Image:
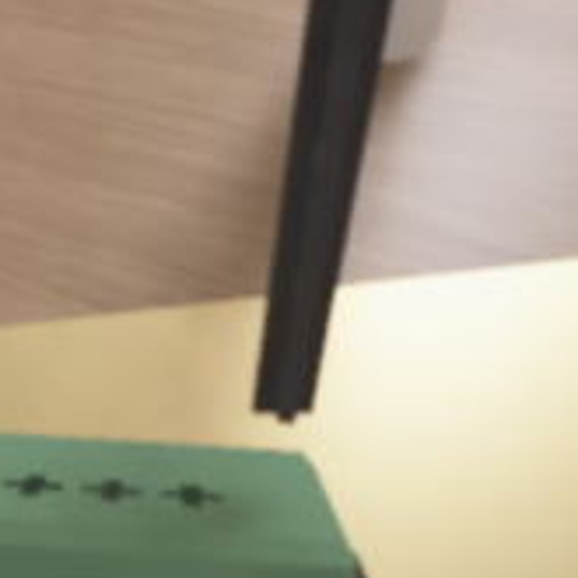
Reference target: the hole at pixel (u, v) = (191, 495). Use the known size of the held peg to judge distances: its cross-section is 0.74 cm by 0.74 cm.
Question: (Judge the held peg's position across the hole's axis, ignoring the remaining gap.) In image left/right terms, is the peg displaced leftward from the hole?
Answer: No
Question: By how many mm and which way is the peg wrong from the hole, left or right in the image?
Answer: 9.9 mm right
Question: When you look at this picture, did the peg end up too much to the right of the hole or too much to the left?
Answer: right
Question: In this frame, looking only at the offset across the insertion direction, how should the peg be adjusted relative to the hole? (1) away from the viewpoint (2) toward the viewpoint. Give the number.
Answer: 2
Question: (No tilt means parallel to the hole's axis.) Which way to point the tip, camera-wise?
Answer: Toward the camera.
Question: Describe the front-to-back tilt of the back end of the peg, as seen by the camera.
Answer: Leaning toward the camera
